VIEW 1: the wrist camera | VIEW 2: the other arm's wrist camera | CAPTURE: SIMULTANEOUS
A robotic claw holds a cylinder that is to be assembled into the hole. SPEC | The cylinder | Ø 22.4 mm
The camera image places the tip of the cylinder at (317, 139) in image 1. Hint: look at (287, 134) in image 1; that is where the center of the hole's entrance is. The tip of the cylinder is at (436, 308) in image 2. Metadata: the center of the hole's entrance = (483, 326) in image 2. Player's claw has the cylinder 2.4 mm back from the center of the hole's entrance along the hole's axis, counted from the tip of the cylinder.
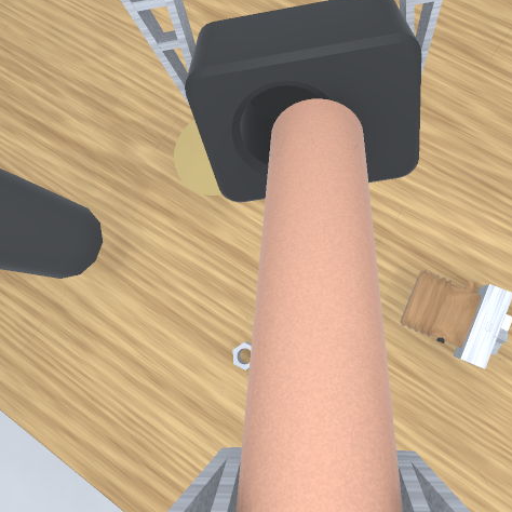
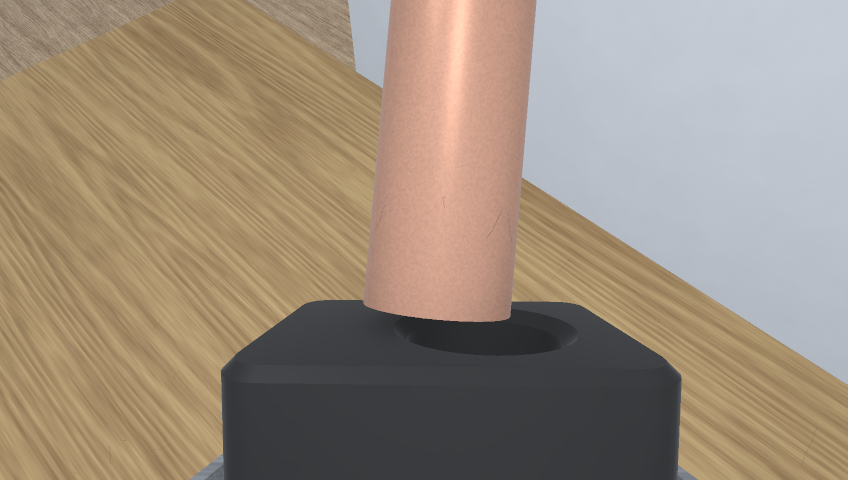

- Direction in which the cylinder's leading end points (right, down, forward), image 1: [0.02, -0.78, 0.63]
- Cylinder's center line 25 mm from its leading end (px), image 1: (317, 213)
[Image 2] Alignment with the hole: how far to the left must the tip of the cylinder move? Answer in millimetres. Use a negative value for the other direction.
-7.2
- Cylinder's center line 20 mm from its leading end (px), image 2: (447, 179)
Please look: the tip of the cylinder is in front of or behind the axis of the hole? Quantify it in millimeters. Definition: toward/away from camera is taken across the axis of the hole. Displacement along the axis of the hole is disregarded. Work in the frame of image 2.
0.9 mm behind
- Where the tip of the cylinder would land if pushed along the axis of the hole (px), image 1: (316, 134)
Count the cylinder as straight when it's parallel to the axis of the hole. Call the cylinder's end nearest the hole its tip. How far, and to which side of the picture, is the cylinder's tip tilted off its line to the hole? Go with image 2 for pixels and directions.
4° to the left
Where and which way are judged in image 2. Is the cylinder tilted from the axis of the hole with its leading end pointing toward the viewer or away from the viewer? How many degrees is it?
5 deg toward
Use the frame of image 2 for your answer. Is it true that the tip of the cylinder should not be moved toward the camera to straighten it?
Yes
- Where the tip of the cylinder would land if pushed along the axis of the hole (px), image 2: (436, 323)
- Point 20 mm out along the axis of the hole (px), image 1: (289, 183)
